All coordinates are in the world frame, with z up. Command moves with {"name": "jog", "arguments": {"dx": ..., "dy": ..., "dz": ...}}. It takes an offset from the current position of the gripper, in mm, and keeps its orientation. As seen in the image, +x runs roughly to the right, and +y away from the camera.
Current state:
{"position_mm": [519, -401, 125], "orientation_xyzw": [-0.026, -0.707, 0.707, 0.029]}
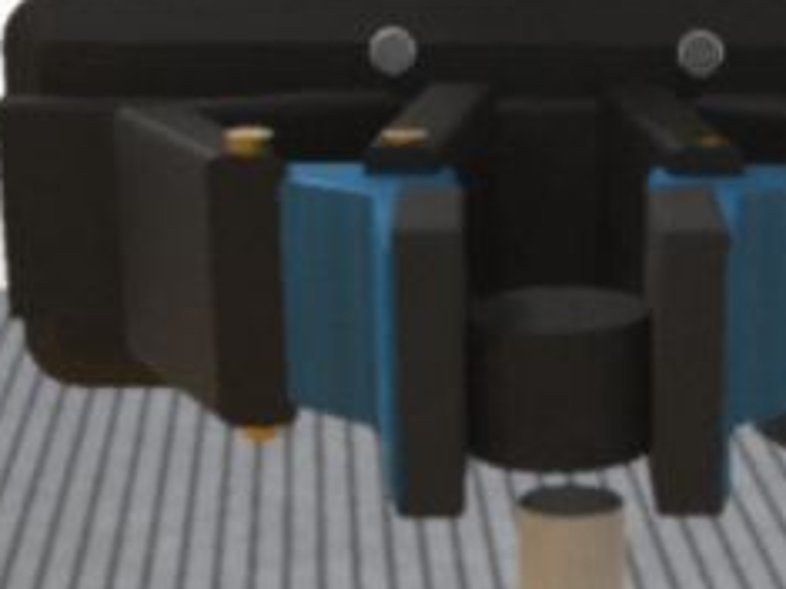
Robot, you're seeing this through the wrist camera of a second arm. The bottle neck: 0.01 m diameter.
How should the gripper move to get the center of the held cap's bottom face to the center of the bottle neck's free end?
{"name": "jog", "arguments": {"dx": 1, "dy": 0, "dz": -5}}
